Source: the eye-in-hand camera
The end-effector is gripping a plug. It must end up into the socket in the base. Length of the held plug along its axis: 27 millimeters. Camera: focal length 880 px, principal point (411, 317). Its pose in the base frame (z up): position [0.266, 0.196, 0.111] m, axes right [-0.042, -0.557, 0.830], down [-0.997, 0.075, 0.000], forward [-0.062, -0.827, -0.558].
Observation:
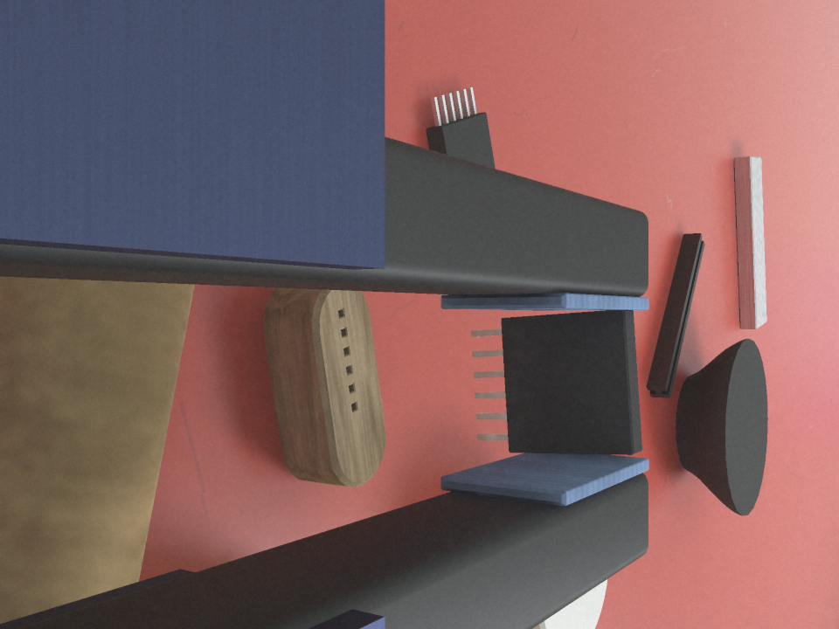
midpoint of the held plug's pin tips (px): (475, 385)

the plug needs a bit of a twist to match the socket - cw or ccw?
ccw

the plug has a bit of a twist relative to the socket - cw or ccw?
cw

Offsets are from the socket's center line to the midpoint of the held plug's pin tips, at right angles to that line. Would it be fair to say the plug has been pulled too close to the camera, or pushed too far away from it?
pushed

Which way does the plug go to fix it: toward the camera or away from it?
Toward the camera, 4.1 mm.

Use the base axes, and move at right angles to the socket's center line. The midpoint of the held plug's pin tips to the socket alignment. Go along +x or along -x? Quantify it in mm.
+x, 3.9 mm

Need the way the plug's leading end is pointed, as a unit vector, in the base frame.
[-0.06, 0.03, -1.00]

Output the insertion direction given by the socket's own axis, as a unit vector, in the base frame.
[0.00, 0.00, -1.00]
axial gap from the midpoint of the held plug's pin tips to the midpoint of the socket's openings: 24.4 mm

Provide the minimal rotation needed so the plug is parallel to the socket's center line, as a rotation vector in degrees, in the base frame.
[-2, -4, 0]
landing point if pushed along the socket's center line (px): (361, 379)

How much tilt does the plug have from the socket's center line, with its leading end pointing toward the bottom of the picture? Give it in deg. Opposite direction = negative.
+4

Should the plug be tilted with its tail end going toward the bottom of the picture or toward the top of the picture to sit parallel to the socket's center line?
down

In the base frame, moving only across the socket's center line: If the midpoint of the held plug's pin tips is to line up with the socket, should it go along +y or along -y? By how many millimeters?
+y, 3.6 mm
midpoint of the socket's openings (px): (348, 360)
